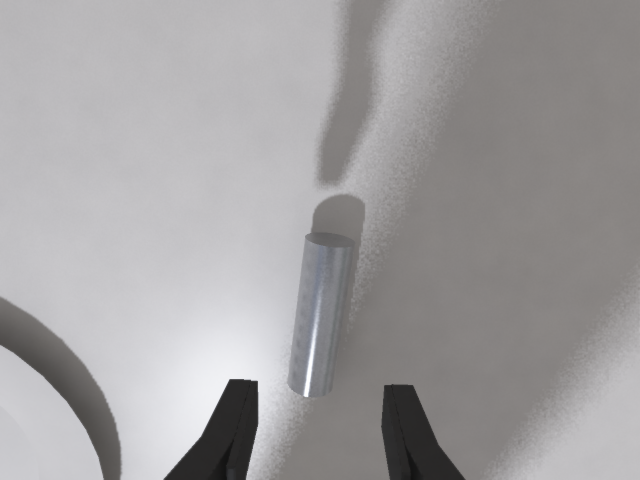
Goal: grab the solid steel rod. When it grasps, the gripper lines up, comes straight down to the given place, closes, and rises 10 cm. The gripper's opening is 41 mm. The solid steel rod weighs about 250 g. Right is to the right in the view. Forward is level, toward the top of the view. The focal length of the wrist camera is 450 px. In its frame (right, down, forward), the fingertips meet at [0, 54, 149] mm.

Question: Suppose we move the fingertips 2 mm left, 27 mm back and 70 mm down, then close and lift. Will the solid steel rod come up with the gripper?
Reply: Yes
